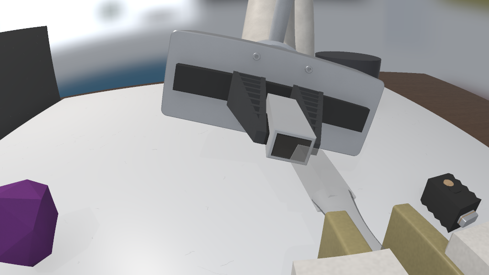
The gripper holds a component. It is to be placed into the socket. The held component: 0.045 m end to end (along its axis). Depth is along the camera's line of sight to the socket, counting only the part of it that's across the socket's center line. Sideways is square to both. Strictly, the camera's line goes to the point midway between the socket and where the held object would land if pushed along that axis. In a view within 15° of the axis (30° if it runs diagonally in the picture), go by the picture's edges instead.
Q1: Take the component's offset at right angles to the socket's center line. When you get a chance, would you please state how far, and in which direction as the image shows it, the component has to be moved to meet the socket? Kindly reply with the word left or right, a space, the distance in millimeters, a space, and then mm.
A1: left 4.0 mm

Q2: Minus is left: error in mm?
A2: 4.0 mm

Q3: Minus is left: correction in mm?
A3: -4.0 mm

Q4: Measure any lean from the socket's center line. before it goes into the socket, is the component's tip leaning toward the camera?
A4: yes

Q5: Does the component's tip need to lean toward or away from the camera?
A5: It needs to lean away from the camera.

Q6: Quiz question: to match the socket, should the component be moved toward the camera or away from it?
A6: Toward it

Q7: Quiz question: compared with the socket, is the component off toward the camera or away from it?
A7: Away from it

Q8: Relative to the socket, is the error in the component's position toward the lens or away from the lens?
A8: Away from the lens

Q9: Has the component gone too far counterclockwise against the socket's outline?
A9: No

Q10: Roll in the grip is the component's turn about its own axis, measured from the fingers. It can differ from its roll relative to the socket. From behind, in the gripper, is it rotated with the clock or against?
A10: with

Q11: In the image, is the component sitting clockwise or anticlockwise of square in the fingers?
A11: clockwise

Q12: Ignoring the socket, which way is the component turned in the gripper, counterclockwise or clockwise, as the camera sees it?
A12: It's turned clockwise in the gripper.

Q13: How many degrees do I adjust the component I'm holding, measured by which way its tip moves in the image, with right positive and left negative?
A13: 10°

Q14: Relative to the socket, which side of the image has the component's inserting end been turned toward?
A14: Left

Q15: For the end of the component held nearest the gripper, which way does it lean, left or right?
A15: right
